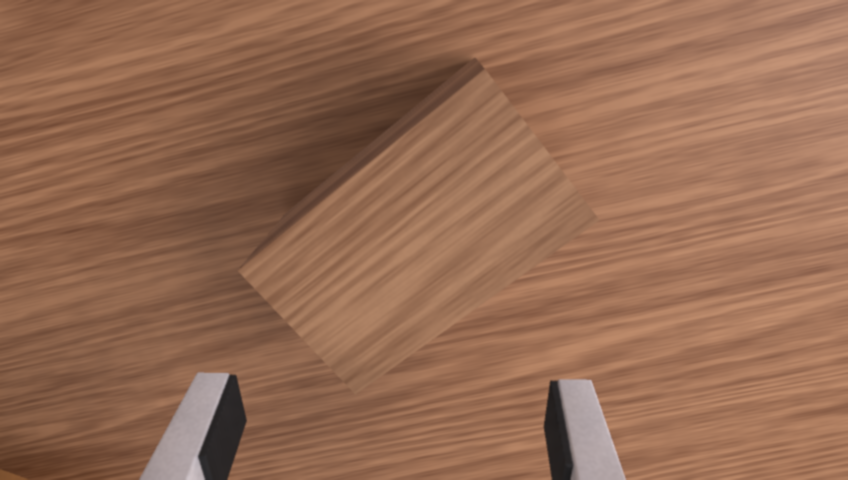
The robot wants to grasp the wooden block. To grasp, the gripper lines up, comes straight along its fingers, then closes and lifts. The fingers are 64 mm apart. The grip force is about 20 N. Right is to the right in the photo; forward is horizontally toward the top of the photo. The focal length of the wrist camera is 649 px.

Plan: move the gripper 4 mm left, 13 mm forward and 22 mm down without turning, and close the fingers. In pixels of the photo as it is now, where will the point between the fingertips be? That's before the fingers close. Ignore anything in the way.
(384, 298)

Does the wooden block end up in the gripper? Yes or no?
No

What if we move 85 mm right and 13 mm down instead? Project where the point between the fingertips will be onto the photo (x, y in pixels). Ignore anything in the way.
(772, 373)

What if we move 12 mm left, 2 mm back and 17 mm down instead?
(349, 365)

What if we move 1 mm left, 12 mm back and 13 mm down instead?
(394, 414)
